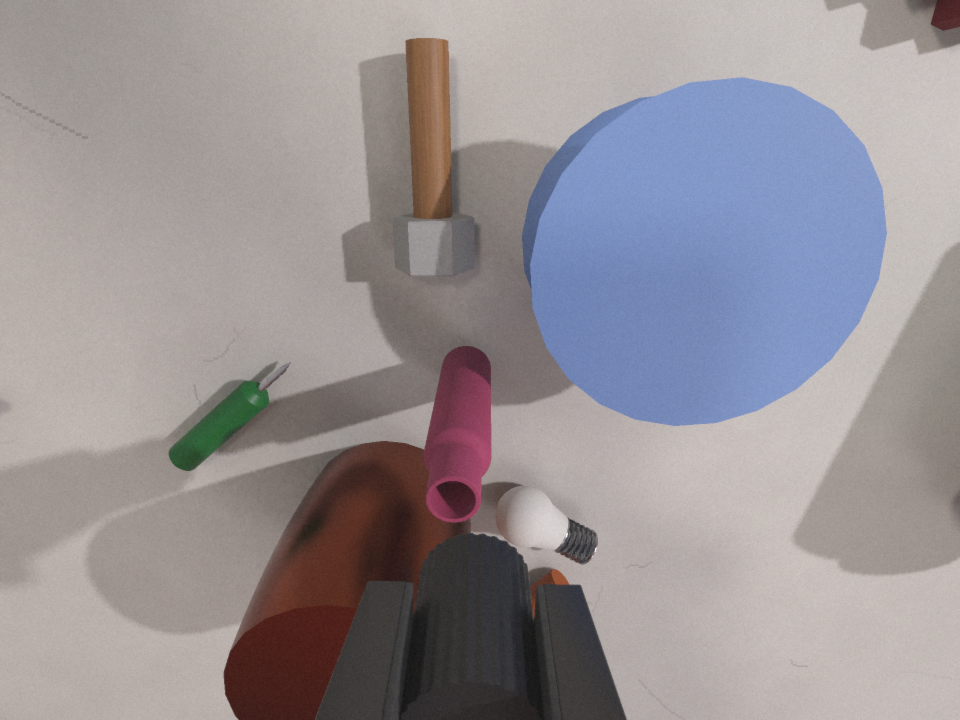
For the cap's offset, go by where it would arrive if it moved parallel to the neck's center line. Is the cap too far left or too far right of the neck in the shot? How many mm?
Right, 4.7 mm
